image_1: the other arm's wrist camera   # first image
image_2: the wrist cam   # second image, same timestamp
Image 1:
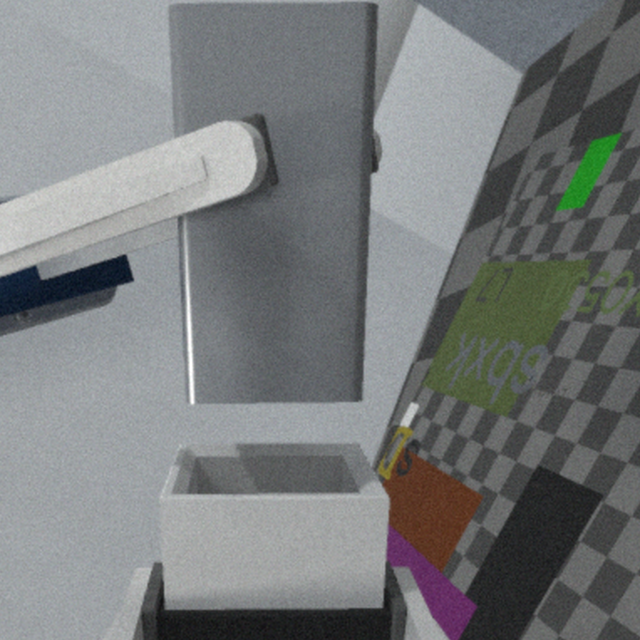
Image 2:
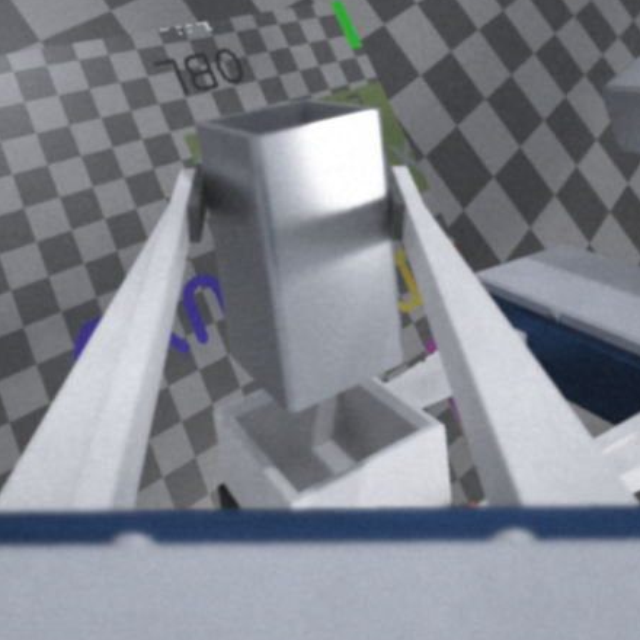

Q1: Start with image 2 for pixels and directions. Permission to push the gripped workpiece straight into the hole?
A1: Yes. It's lined up and straight, so slide it straight in.
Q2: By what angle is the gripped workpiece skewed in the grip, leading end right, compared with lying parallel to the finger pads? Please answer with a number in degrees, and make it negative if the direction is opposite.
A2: 7
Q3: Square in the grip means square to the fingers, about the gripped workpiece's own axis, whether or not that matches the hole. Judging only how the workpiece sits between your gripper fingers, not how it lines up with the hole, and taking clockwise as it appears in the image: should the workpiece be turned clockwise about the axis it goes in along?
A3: Yes
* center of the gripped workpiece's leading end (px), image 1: x=272, y=388
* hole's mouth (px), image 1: x=271, y=466
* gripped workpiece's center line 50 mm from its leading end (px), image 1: x=271, y=75
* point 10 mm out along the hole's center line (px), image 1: x=272, y=414
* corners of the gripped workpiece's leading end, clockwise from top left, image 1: x=196, y=376, x=343, y=375, x=364, y=402, x=184, y=404
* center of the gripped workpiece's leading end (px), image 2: x=314, y=357
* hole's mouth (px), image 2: x=321, y=416
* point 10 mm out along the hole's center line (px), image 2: x=316, y=377
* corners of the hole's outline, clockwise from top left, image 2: x=232, y=410, x=340, y=363, x=419, y=422, x=297, y=485
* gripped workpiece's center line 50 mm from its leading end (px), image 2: x=287, y=143
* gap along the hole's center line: 15.0 mm
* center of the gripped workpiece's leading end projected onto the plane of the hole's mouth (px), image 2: x=322, y=416
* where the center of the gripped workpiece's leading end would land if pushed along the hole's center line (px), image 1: x=271, y=466
